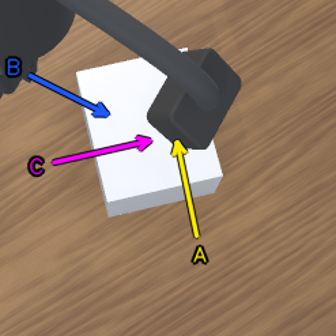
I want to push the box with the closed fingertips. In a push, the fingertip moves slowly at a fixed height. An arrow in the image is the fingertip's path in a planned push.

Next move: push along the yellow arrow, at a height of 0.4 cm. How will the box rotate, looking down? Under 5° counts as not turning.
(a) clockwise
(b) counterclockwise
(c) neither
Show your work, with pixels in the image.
The push goes from [196, 236] to [177, 142].
In the image, it goes mostly up.
The center of mass is at [147, 134]. Projected to the push's height, it's at [146, 142].
The push's line passes right of the center of mass.
Pushing up, right of the center of mass, turns it counterclockwise.
Answer: b
